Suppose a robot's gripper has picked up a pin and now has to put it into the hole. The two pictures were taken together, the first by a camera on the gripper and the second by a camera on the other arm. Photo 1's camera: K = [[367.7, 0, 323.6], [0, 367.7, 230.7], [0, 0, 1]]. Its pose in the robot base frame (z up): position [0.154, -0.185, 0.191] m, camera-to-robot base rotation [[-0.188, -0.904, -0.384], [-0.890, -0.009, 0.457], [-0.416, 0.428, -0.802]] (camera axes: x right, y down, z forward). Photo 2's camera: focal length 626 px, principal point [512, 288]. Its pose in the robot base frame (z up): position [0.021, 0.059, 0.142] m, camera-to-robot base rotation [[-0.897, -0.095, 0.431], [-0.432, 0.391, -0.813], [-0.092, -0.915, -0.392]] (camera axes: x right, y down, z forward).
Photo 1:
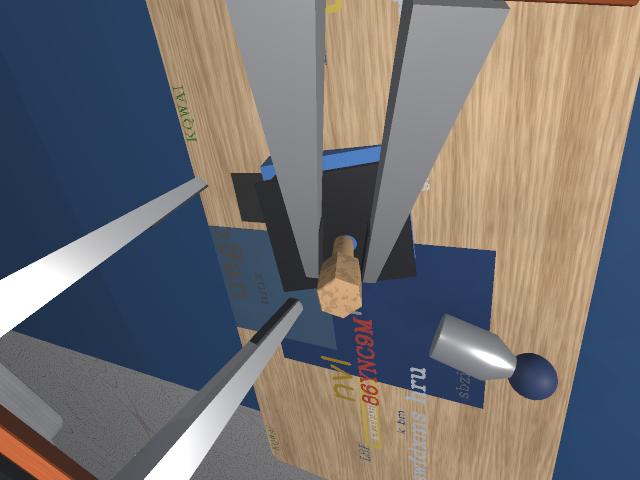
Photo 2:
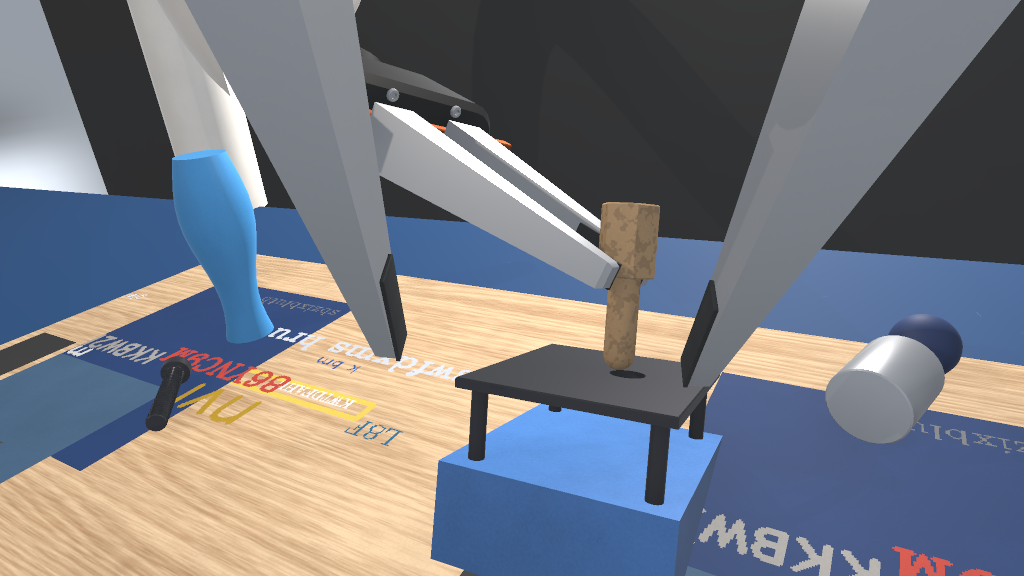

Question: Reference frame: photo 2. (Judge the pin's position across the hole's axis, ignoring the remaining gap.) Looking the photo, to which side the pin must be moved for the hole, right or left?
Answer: Right
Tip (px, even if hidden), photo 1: [343, 241]
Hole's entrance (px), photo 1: [346, 245]
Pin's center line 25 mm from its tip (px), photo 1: [342, 264]
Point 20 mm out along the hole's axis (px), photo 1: [344, 264]
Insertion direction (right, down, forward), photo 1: [0.08, -0.40, 0.91]
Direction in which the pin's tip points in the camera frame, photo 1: [0.08, -0.40, 0.91]
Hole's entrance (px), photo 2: [627, 374]
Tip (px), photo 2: [617, 369]
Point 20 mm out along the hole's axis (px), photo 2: [632, 311]
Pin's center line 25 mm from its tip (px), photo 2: [623, 291]
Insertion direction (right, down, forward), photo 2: [-0.06, 0.99, 0.09]
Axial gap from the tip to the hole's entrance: 1.2 mm
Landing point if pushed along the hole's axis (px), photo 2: [617, 373]
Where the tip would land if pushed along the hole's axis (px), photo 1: [343, 240]
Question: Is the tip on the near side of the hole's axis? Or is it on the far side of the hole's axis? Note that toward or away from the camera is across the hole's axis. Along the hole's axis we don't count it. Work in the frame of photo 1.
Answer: Near side
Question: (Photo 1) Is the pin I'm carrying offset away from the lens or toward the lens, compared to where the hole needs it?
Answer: It's offset toward the lens.
